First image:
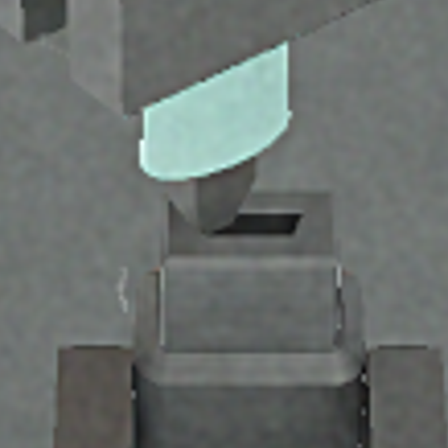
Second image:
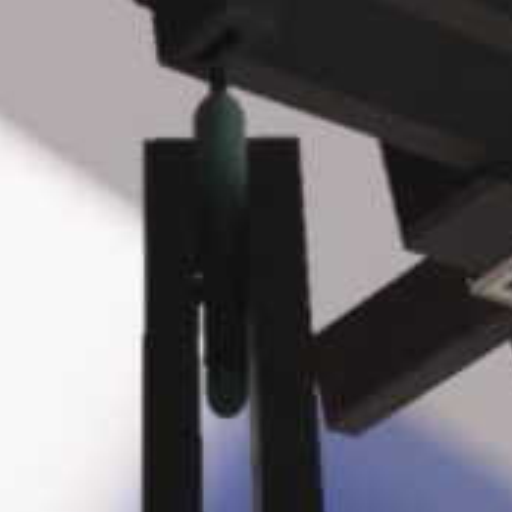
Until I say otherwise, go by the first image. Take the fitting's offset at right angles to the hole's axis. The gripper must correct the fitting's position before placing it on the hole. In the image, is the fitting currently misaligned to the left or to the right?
To the left

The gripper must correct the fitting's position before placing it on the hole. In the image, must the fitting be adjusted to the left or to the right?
To the right

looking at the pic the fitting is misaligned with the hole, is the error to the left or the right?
to the left

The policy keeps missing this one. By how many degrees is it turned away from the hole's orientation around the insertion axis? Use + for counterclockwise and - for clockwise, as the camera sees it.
39°

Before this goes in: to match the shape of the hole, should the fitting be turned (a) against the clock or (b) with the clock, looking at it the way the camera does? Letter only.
b

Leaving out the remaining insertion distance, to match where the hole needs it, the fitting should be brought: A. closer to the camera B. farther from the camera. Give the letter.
B

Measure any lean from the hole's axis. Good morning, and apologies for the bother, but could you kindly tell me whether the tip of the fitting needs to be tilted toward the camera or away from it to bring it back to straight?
Away

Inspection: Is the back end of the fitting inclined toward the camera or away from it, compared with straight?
The back end is inclined 7° away from the camera.

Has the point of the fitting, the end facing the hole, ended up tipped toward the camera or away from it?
Toward the camera
